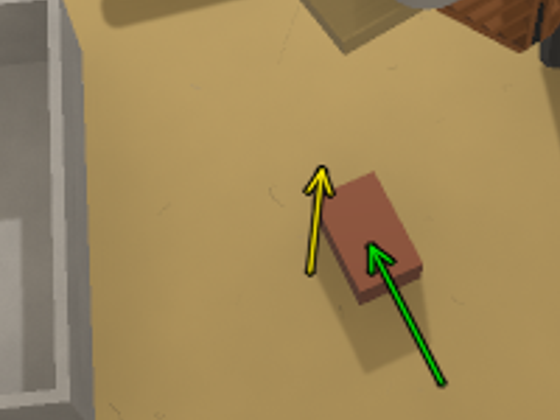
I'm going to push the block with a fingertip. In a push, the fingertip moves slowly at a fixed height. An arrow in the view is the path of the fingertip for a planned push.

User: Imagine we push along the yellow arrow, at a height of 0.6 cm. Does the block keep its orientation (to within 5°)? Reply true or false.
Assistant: false

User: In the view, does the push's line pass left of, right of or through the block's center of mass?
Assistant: Left of it

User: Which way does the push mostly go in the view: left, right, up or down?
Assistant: up

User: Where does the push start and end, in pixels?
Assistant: From [310, 272] to [321, 170]
